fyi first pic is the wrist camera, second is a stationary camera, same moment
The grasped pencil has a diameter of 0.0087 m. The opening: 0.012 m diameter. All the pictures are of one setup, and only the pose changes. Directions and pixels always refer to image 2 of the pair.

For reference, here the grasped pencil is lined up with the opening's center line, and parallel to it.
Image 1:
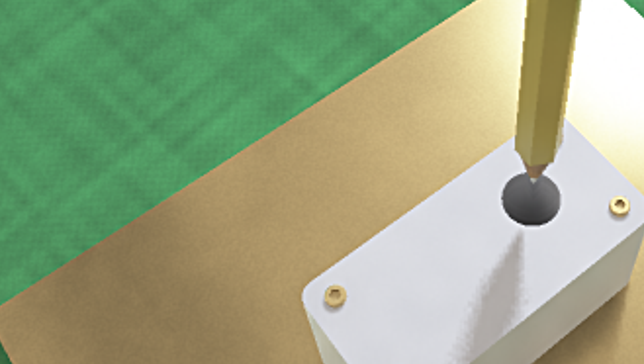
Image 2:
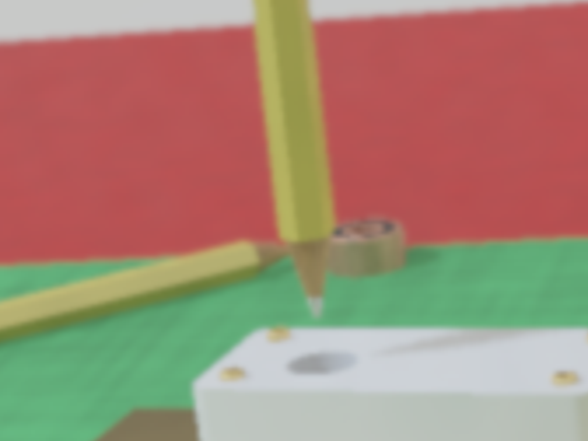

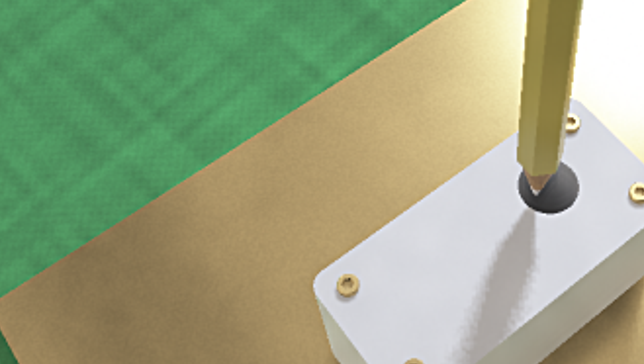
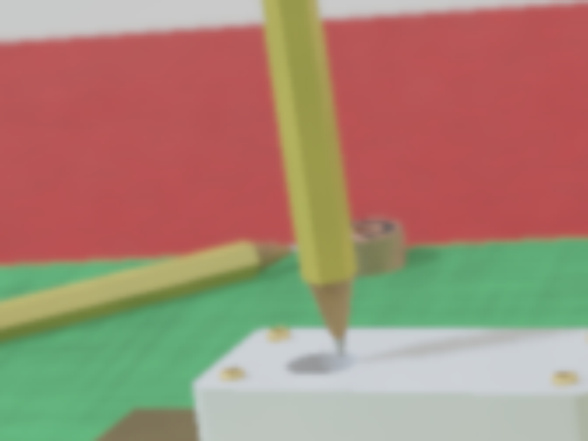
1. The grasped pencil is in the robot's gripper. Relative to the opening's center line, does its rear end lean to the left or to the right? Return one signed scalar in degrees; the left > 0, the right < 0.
2

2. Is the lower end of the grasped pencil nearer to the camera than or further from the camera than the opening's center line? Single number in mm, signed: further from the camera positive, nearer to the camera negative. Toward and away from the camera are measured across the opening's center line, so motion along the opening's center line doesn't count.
-1
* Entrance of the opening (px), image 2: [322, 363]
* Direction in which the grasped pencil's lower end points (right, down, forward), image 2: [0.14, 0.94, 0.32]

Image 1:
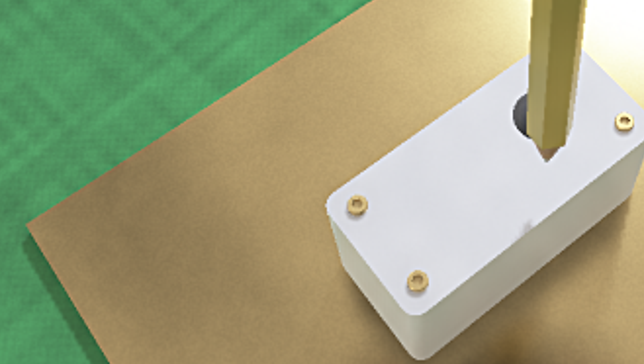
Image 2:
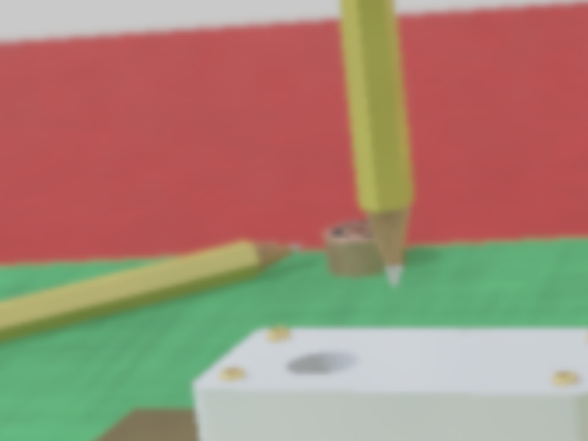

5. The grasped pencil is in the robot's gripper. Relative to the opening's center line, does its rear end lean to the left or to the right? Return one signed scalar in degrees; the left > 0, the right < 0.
0

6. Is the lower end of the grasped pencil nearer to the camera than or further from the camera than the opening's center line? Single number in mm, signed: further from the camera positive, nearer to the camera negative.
7
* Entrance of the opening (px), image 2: [322, 363]
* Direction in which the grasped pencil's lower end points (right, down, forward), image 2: [0.10, 0.94, 0.33]

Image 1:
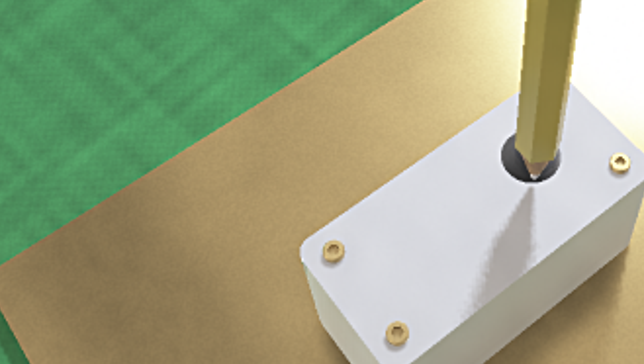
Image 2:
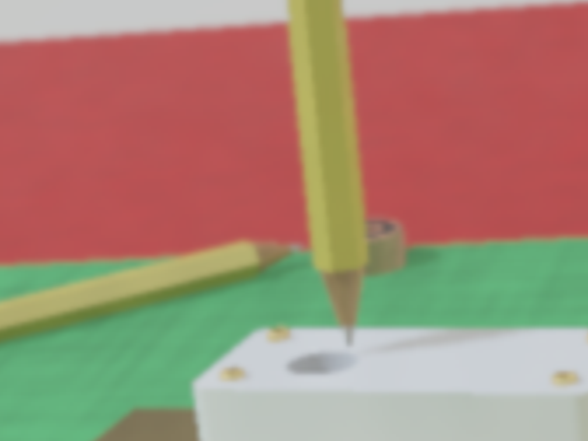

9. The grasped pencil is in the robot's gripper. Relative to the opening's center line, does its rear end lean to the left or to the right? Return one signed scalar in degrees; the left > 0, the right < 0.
-1

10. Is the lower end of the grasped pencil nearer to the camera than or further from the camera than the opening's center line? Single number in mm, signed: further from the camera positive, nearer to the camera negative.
3
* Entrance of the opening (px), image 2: [322, 363]
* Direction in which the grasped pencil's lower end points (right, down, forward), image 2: [0.10, 0.95, 0.30]

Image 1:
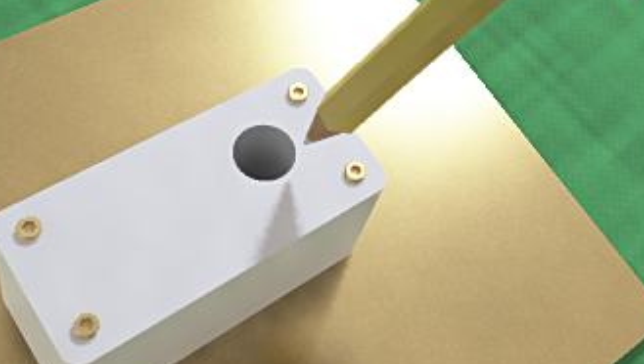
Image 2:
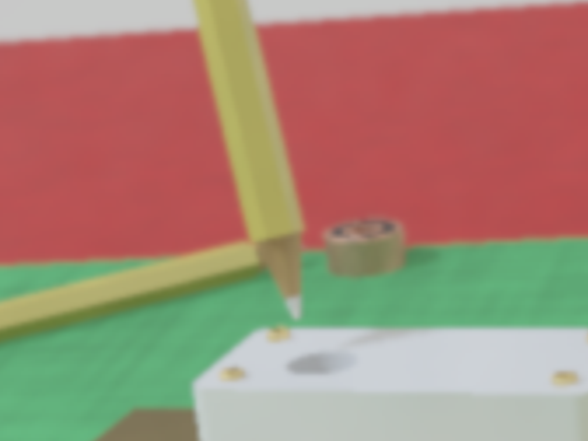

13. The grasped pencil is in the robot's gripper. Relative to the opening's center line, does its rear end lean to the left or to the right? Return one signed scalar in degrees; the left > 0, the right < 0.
7

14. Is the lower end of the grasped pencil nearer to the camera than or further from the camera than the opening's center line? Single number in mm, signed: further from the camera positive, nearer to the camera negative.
6
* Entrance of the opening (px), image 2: [322, 363]
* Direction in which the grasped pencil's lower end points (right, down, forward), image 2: [0.24, 0.97, 0.04]
